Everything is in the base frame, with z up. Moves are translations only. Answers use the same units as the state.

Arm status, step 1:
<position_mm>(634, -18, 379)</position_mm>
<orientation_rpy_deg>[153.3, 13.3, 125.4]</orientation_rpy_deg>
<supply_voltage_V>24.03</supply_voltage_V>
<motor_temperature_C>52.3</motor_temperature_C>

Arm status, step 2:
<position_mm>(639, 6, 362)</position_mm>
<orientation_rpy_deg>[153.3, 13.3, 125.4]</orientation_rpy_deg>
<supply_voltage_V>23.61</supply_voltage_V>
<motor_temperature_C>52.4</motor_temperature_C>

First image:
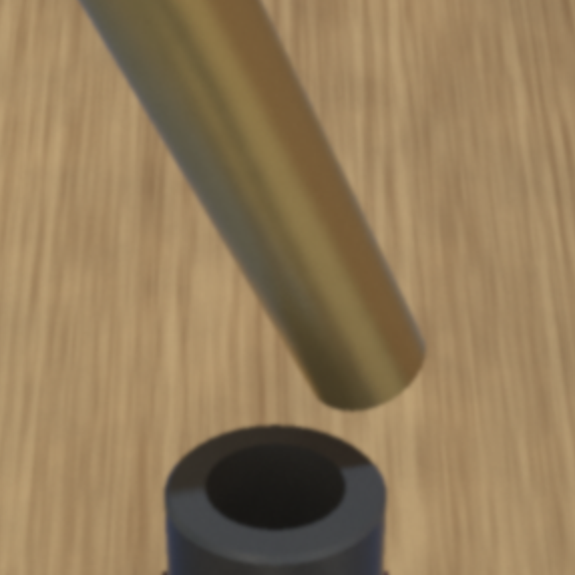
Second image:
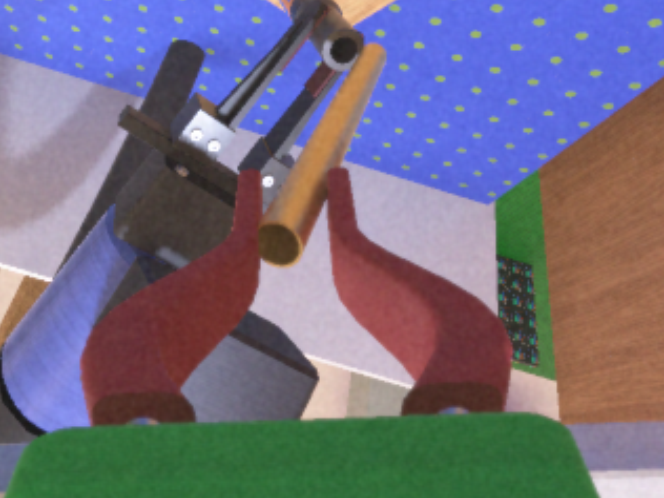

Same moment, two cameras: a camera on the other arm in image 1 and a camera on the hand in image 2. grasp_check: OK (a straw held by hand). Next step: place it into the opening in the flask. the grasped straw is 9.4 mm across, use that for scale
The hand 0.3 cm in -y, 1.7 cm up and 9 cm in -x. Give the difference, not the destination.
(-90, -3, 17)
